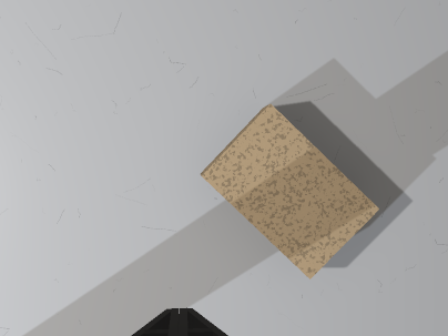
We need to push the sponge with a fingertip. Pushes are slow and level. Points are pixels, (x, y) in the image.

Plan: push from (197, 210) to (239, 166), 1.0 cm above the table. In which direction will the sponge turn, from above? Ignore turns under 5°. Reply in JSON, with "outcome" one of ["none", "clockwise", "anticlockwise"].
{"outcome": "clockwise"}
